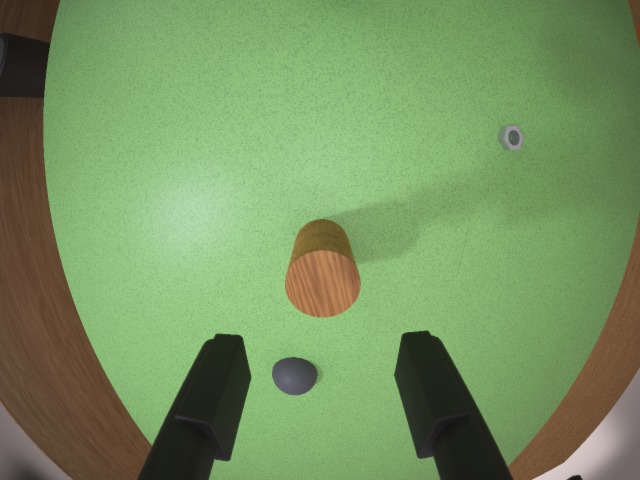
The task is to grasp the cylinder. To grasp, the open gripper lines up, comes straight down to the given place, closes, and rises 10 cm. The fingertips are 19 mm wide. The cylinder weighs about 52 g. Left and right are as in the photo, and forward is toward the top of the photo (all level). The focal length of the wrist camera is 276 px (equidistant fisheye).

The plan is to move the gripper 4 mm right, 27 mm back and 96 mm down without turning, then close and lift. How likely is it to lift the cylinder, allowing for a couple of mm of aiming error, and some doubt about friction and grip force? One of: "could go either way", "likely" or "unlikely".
unlikely
